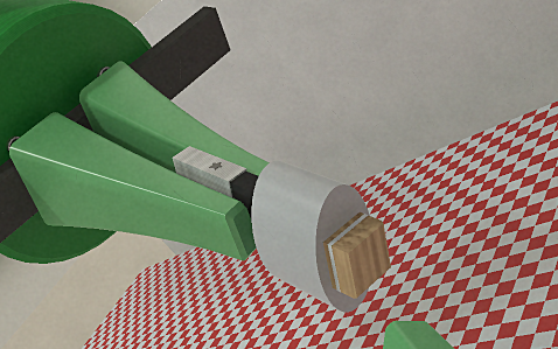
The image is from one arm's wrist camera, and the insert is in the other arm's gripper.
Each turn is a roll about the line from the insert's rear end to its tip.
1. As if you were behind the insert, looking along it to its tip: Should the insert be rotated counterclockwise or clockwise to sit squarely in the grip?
Clockwise
